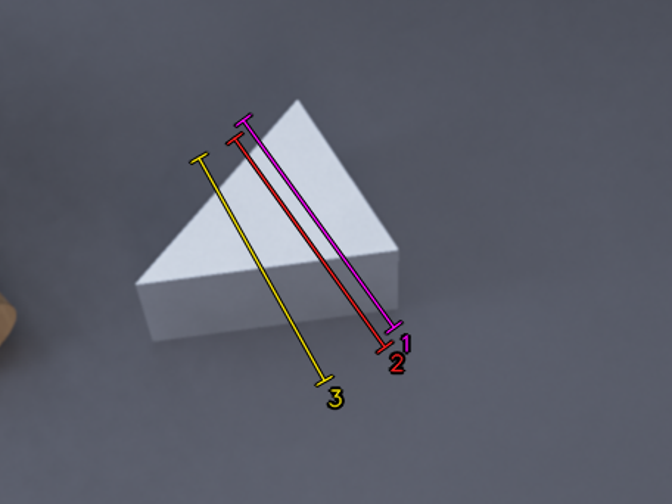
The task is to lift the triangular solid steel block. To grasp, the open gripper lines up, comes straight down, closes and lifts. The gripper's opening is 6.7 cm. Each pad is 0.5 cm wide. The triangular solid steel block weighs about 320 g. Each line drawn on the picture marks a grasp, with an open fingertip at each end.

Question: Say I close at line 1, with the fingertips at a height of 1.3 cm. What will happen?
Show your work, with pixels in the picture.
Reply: Open fingertips: (243, 120) and (393, 327)
Way in: clear.
The fingers overlap it by 2.0 cm from their tips.
Width at the pads: 4.3 cm
Once gripped, the pads press on it about 25° from head-on.
Weight: about 320 g
Center of mass: (281, 241), 1.1 cm horizontally from the middle of where it's gripped
The pads can hold that.
Answer: It's held firmly, and lifts cleanly.
